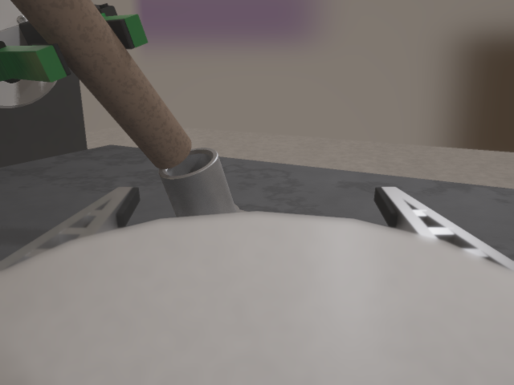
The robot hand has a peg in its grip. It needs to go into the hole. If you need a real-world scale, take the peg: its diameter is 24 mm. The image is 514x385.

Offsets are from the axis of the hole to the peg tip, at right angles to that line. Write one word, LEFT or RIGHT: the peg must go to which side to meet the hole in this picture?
RIGHT
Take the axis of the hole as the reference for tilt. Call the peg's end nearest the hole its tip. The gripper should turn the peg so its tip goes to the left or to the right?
So the tip goes to the left.
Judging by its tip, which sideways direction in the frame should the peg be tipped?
Left
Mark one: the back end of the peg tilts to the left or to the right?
left
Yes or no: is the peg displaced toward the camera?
No
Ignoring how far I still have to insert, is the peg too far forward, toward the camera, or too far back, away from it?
It's too far back.
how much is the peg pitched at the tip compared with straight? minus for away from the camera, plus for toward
-20°
